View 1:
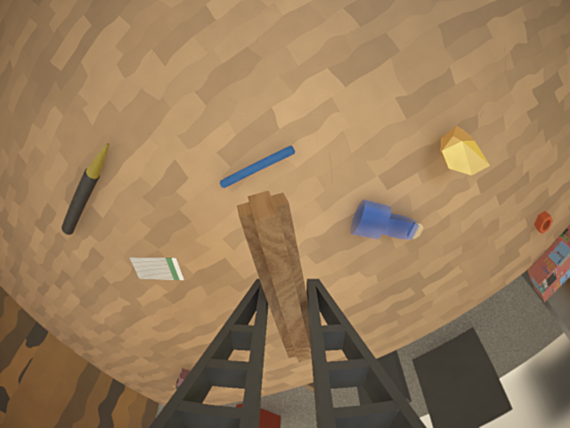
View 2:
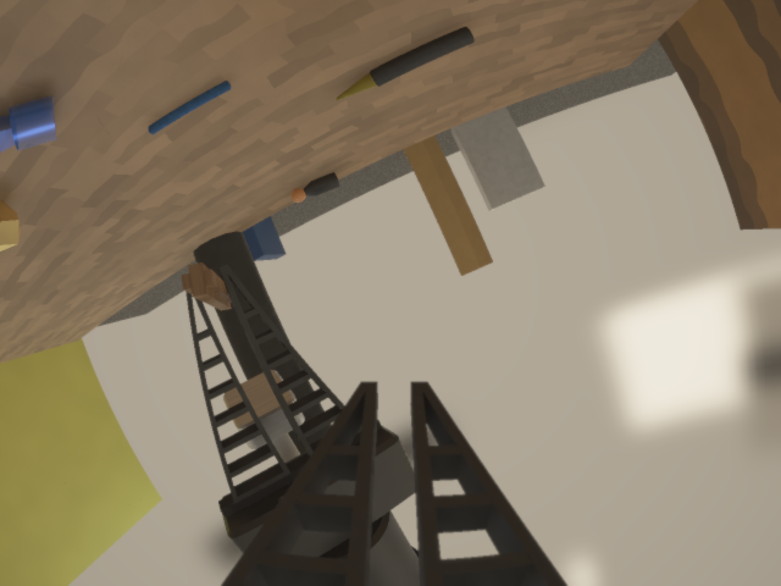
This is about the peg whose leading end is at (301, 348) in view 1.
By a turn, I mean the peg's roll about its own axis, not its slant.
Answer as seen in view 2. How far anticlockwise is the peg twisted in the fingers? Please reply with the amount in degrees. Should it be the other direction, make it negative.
-15
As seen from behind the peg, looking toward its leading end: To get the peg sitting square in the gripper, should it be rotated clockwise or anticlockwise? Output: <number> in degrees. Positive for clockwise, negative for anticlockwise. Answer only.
15
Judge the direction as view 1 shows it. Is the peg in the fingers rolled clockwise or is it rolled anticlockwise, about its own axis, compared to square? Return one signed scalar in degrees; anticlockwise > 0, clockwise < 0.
15
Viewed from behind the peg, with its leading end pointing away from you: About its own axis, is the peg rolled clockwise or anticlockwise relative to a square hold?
anticlockwise
